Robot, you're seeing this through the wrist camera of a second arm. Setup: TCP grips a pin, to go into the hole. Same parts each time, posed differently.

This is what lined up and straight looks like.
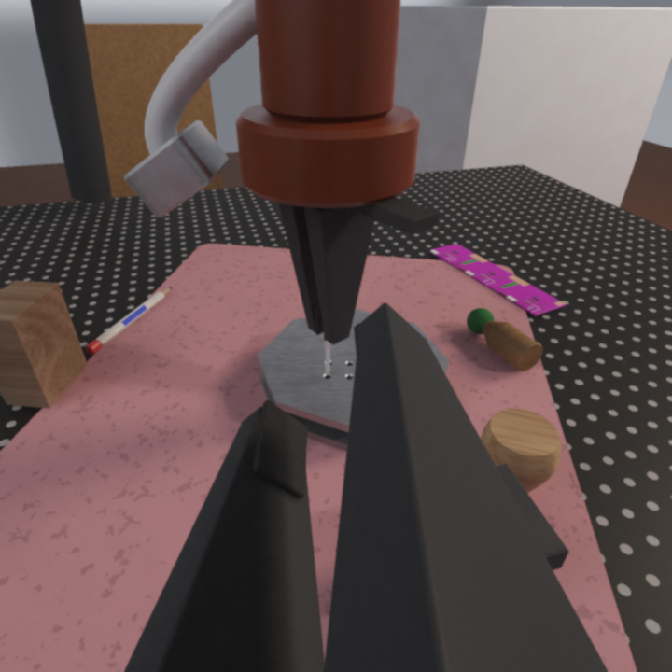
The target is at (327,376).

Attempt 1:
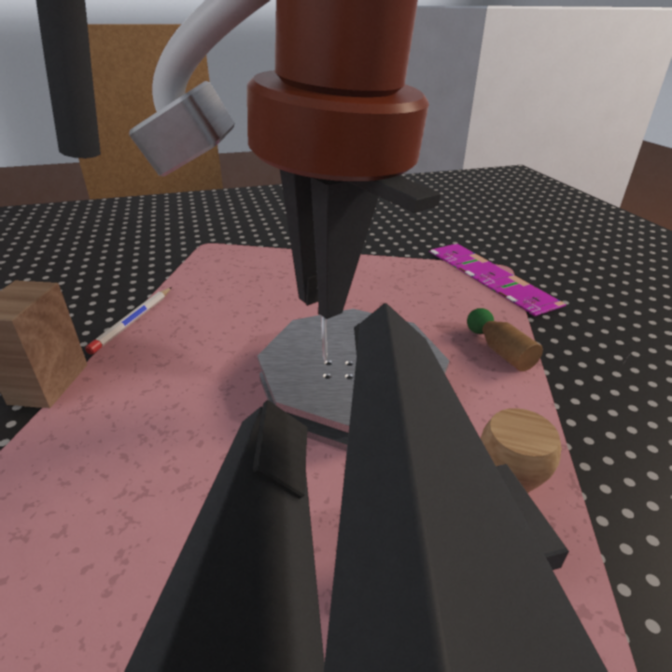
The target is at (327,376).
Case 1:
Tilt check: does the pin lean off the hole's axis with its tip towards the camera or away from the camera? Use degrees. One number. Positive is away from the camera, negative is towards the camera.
-29
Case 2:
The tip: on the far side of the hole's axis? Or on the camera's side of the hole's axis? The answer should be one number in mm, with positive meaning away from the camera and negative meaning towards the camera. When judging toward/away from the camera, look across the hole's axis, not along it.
-4.8
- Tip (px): (325,362)
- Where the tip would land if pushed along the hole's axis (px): (325,381)
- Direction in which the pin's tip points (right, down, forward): [0.04, 1.00, 0.09]
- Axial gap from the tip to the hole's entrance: 14.0 mm

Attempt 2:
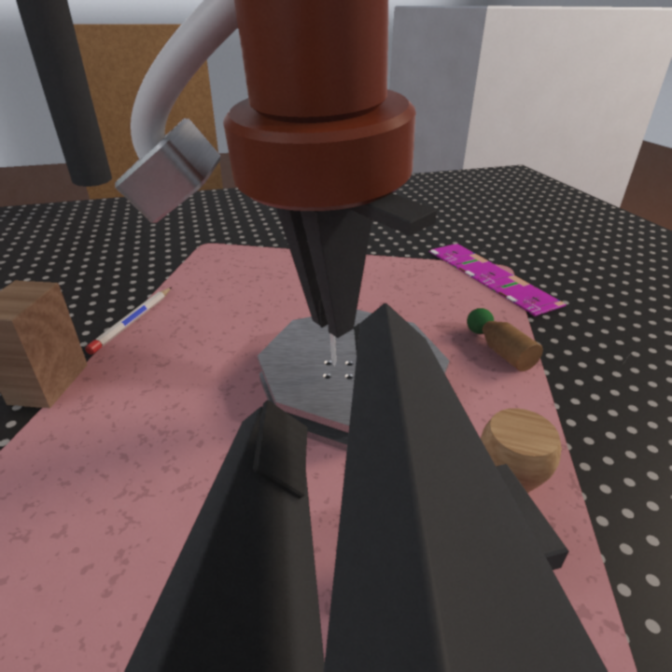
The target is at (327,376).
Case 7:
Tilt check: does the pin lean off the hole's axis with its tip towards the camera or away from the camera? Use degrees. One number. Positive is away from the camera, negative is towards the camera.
+5
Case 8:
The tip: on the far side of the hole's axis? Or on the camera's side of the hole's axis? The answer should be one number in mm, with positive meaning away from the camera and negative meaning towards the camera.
+3.6
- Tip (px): (334,366)
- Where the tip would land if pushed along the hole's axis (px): (334,372)
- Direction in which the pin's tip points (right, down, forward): [0.05, 0.77, 0.63]
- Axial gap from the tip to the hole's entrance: 4.8 mm

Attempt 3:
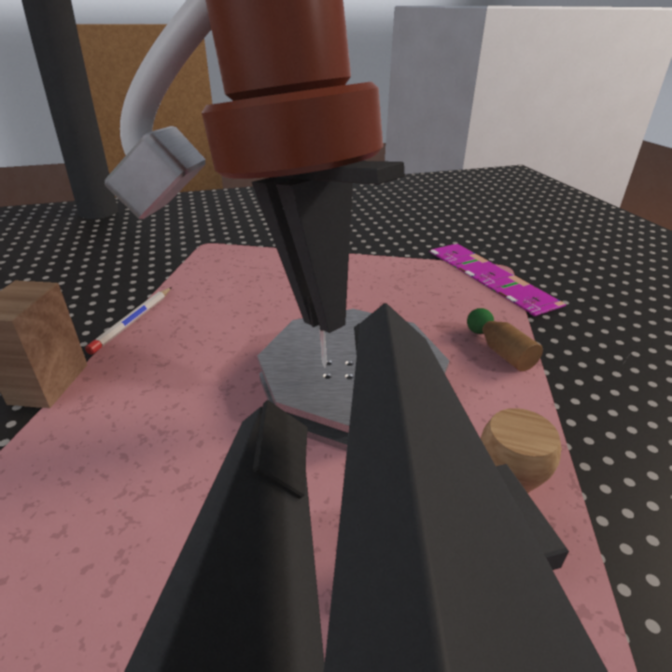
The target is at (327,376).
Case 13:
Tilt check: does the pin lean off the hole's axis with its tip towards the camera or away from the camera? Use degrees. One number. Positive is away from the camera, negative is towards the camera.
0
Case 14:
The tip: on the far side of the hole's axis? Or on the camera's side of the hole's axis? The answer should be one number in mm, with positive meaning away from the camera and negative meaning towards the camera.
-1.6
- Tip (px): (324,368)
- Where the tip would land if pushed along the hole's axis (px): (324,377)
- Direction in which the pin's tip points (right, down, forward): [0.04, 0.83, 0.56]
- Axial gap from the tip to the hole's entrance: 7.4 mm

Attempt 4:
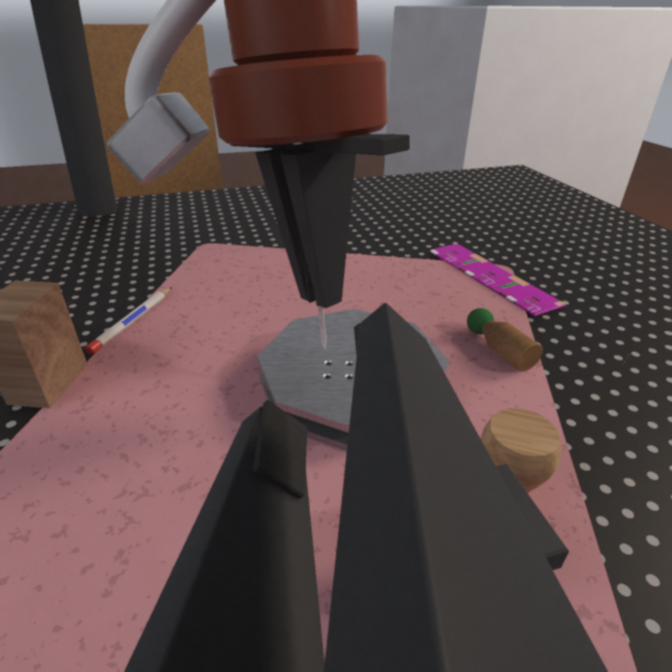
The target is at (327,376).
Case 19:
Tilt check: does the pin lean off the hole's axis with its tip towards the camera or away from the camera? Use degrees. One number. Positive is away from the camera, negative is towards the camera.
-7
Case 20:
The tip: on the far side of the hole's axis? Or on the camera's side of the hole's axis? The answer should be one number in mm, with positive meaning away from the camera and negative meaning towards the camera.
+2.5
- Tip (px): (324,349)
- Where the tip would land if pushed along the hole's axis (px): (325,373)
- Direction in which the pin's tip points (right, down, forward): [0.08, 0.89, 0.46]
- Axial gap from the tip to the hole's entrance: 18.3 mm

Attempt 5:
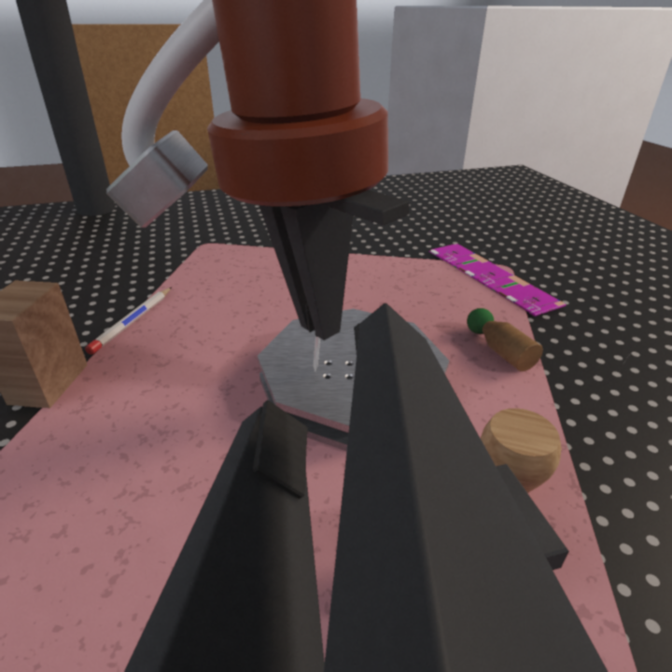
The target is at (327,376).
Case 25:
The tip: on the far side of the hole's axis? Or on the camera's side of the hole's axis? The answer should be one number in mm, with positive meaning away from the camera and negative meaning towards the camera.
+4.6
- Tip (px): (315,371)
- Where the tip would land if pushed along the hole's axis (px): (315,371)
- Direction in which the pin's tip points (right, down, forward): [-0.09, 0.82, 0.56]
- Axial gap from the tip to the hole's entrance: 0.2 mm

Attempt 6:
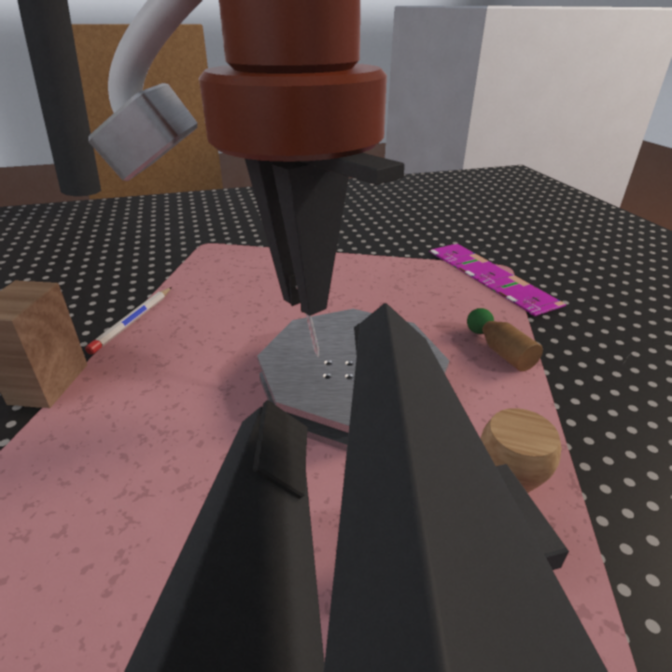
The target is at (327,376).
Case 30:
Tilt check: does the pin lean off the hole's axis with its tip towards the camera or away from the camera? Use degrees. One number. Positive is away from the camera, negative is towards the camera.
-14
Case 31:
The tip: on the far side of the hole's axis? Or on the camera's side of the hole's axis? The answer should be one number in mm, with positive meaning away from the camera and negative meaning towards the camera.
-4.8
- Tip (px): (318,357)
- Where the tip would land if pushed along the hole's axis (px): (318,381)
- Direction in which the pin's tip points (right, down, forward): [0.20, 0.92, 0.34]
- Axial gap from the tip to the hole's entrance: 17.7 mm
